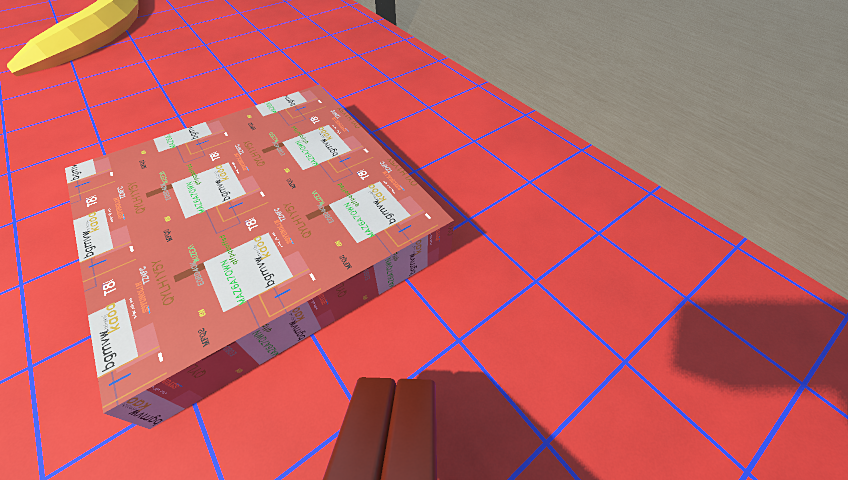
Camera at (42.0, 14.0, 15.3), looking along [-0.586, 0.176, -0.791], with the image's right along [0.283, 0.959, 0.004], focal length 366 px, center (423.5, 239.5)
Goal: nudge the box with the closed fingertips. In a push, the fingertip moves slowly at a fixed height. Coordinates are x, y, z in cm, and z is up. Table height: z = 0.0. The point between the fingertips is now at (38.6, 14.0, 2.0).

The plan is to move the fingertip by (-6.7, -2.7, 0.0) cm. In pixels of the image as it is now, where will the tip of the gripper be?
(298, 264)

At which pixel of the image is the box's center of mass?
(257, 210)

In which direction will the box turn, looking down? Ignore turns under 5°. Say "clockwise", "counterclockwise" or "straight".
straight

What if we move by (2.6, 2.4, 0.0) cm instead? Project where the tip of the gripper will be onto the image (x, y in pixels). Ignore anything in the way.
(492, 464)
